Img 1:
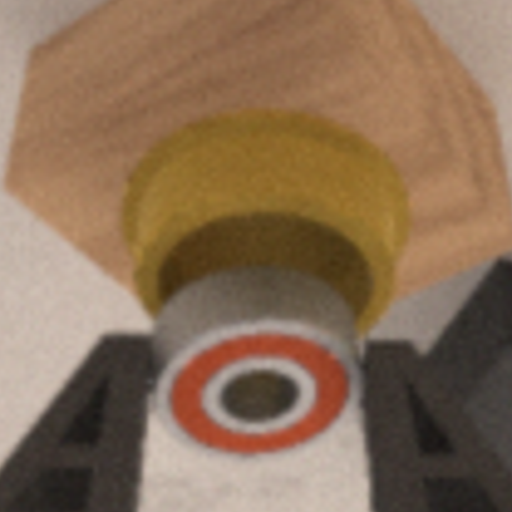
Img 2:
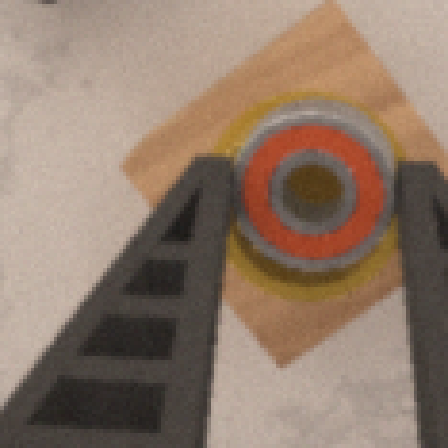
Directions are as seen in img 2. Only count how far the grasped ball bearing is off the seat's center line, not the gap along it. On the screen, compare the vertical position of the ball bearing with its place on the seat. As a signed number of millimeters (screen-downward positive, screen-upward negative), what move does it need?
+5.6 mm
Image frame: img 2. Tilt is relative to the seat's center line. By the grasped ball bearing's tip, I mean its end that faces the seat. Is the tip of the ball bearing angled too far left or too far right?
Too far right
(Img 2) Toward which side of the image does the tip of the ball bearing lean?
Right
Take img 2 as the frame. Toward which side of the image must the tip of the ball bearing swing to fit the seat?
Left
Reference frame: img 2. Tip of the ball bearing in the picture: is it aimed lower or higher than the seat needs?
higher
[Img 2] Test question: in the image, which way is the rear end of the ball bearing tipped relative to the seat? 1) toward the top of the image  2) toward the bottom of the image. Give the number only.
2
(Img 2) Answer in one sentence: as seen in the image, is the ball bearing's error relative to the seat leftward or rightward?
Its error is rightward.
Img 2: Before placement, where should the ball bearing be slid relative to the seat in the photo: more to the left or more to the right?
It should be slid more to the left.
